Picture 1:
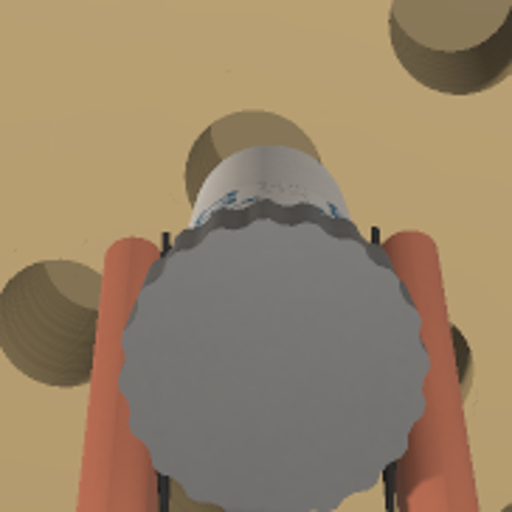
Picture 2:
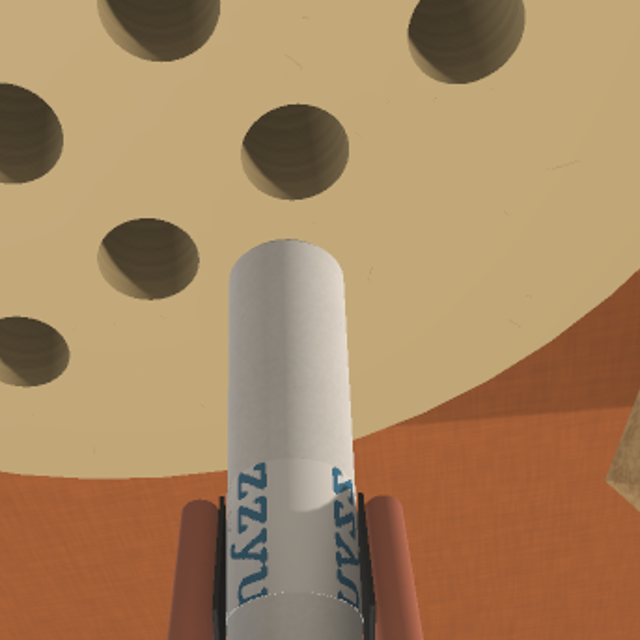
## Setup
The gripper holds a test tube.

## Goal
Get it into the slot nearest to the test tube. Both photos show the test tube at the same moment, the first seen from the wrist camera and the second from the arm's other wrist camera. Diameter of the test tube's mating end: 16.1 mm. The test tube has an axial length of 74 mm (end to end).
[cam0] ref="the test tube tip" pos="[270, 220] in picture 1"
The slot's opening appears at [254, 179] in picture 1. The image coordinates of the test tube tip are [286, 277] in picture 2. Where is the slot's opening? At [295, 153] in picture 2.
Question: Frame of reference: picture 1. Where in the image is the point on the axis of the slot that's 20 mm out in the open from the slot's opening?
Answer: [241, 219]

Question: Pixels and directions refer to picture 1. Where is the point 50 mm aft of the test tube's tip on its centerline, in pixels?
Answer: [272, 305]

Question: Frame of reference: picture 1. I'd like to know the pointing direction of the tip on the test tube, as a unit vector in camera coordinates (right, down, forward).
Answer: [0.00, -0.22, 0.98]

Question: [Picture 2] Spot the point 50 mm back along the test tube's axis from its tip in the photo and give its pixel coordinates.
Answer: [293, 588]

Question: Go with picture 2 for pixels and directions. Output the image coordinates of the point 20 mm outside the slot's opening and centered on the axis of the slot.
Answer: [307, 238]

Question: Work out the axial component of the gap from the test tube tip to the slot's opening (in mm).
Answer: 26 mm

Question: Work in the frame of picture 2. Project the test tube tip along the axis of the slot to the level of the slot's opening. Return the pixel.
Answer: [272, 163]

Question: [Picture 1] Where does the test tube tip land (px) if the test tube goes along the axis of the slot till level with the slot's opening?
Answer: [283, 166]

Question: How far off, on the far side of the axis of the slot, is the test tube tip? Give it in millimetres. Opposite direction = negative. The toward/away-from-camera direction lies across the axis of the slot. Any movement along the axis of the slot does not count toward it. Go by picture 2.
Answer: 1

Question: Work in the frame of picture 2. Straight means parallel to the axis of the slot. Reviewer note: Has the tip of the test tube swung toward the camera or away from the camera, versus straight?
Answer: The tip has swung 6.1° toward the camera.

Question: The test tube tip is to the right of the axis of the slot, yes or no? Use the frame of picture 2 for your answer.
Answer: No

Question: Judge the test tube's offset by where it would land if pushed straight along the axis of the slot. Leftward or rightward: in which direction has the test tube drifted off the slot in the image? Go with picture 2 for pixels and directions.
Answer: Leftward

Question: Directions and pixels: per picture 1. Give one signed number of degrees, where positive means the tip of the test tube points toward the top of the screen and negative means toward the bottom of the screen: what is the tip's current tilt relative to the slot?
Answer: -6.5

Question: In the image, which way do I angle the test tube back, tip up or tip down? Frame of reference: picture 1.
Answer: Tip up
